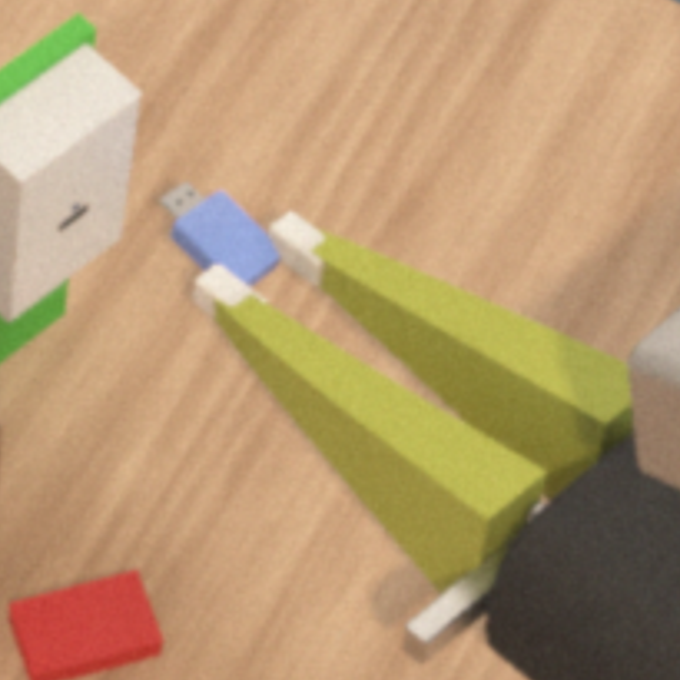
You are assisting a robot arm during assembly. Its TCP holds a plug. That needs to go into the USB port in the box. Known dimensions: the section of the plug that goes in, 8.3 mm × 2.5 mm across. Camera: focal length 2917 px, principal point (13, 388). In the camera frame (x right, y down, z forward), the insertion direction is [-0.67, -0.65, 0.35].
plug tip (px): (173, 191)
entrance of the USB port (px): (73, 218)
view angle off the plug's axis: 72°
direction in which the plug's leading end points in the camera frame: [-0.66, -0.69, 0.29]
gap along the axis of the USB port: 1.2 mm
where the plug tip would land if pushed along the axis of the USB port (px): (169, 187)
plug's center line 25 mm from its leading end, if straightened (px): (253, 263)

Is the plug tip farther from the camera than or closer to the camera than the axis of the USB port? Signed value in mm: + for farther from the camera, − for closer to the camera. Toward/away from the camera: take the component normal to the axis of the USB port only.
+30.0

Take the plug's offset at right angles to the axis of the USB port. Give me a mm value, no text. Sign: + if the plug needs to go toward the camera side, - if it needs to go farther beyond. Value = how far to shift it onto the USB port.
30.0

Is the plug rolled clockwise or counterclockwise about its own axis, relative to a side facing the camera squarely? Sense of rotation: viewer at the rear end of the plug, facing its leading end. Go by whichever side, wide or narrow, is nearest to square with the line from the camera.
clockwise

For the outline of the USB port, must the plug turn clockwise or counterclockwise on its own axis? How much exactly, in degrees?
Can't tell exactly from this view: somewhere between 29° clockwise and 12° counterclockwise. A closer look or another angle would help.

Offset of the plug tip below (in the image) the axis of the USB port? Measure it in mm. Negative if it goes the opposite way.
-18.8
